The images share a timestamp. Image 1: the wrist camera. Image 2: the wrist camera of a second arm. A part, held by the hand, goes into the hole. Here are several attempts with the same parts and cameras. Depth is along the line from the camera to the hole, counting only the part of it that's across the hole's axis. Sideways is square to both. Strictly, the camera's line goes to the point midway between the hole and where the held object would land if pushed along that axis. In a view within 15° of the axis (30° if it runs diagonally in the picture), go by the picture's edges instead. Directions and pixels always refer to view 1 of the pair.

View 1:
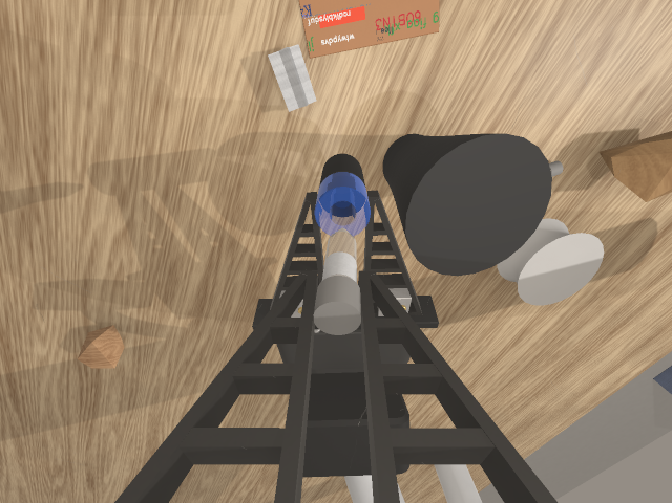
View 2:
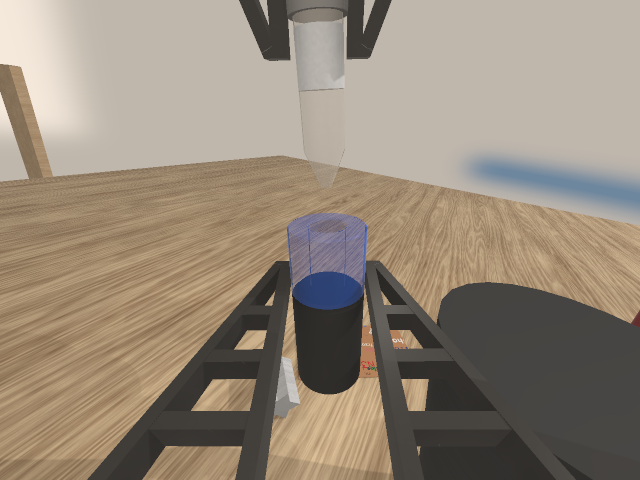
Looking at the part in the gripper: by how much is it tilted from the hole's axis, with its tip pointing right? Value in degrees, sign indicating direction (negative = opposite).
2
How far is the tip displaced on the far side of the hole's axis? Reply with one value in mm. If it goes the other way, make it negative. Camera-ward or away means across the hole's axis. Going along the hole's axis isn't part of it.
1.8
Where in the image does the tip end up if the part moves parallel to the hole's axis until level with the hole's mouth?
[342, 218]

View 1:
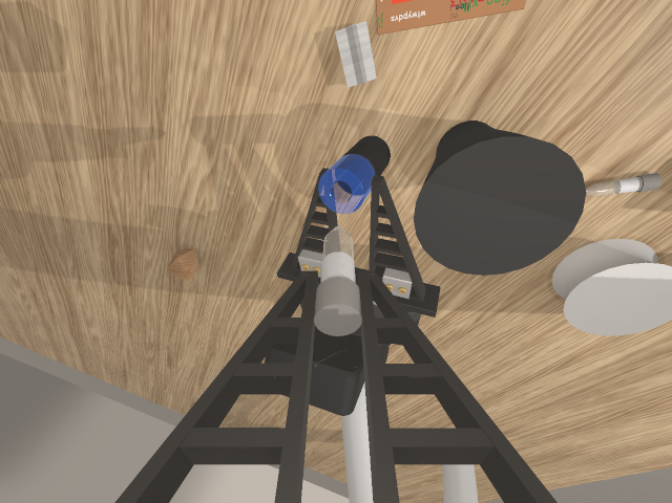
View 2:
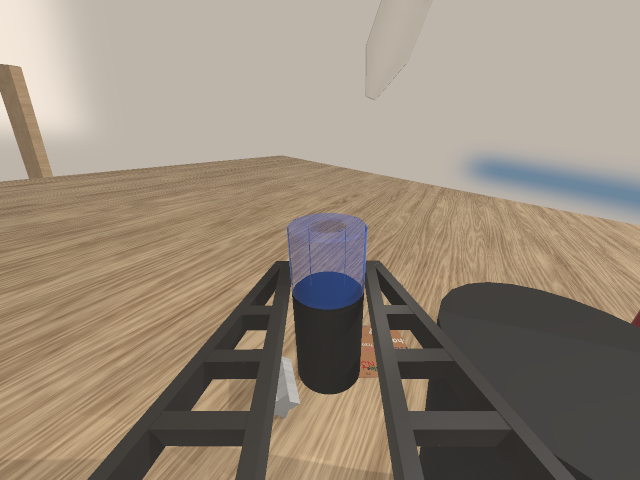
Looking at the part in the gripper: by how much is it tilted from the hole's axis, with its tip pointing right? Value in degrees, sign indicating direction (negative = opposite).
-17
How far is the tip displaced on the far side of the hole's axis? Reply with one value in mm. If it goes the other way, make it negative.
-5.9
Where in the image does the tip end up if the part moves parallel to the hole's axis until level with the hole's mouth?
[362, 194]

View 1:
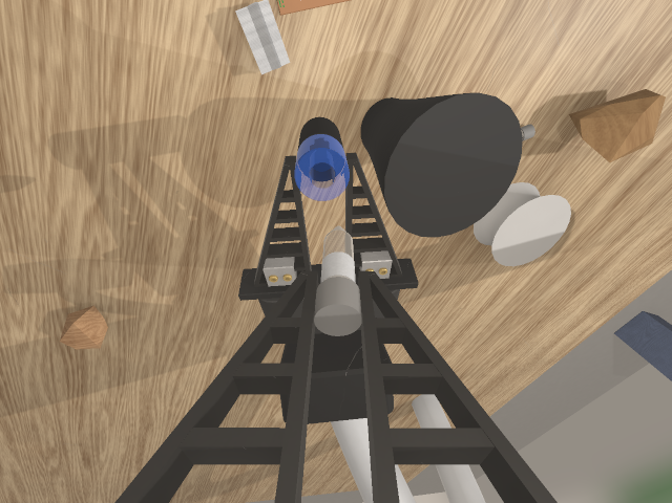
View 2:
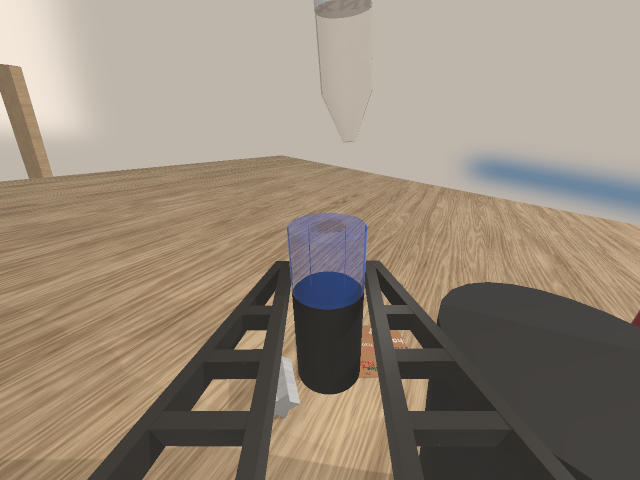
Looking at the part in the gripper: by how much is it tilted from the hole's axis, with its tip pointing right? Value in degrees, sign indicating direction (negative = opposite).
4
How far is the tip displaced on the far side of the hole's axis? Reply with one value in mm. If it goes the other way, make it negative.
10.8
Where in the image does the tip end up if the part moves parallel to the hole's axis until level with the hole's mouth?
[335, 201]

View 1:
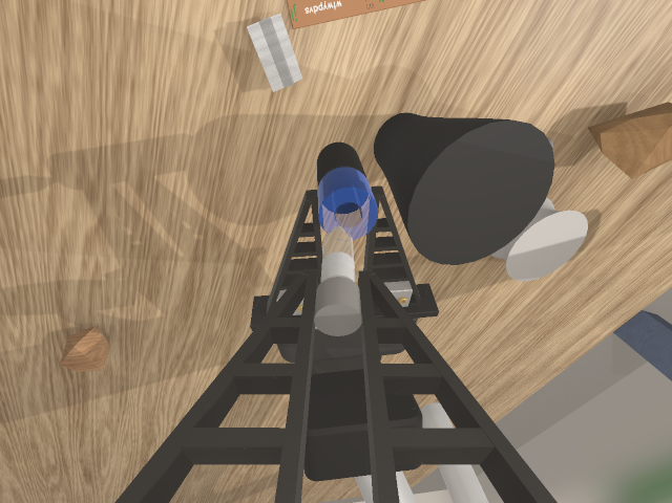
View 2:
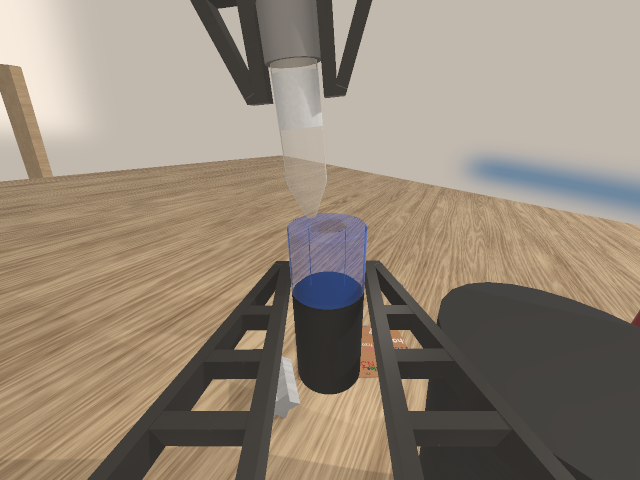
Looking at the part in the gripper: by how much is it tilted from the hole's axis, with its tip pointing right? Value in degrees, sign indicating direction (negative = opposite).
4
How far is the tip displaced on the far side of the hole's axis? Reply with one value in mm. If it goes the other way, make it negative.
2.4
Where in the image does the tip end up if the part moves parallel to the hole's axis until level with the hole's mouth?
[337, 223]
